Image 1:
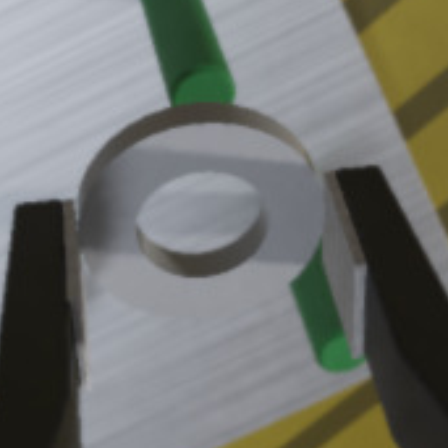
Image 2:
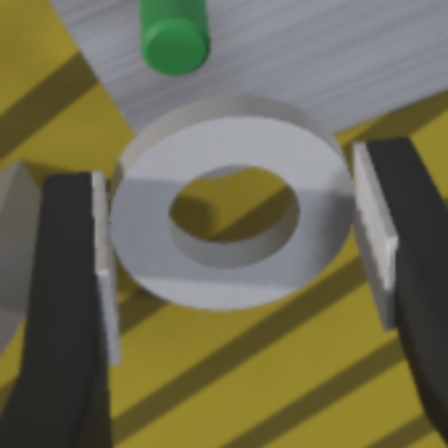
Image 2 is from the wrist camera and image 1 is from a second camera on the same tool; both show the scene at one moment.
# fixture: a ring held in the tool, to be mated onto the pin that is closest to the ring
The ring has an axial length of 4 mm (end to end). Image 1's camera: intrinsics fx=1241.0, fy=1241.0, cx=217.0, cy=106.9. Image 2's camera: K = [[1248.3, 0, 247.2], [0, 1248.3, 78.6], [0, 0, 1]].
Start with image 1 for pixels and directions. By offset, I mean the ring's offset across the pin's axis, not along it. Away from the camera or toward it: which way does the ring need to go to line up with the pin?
away

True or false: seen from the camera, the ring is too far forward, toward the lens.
True

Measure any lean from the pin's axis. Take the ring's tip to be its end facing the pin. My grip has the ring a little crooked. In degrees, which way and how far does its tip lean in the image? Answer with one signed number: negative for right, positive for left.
-3°

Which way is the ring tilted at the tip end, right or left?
Right

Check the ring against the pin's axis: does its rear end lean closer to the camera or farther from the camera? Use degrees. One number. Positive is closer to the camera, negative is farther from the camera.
-2
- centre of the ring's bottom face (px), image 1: (198, 202)
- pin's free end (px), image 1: (203, 97)
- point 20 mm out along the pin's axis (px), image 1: (232, 184)
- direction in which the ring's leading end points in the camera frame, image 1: [-0.13, -0.55, 0.83]
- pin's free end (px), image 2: (176, 51)
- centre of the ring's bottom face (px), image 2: (229, 193)
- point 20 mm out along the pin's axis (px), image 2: (182, 151)
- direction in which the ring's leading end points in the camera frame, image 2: [-0.13, -0.55, 0.83]
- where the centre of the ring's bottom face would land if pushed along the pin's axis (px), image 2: (215, 61)
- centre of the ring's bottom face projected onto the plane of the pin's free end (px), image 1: (165, 88)

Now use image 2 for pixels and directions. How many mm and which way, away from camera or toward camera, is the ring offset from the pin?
2.1 mm away from the camera.
